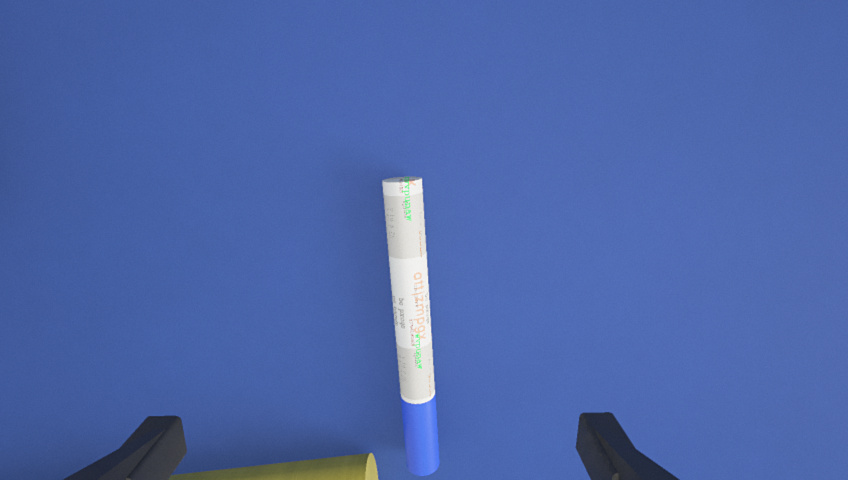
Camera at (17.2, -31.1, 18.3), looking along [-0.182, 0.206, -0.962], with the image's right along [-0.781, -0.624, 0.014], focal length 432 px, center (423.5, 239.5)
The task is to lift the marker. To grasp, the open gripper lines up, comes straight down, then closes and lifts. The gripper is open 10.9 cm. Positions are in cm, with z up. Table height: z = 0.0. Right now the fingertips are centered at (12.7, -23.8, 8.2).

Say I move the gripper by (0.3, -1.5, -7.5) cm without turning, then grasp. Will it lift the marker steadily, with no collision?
Yes.

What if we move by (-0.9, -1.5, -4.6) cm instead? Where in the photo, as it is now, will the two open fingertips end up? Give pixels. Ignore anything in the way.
(291, 333) and (579, 332)

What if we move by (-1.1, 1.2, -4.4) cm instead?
(253, 388) and (535, 386)
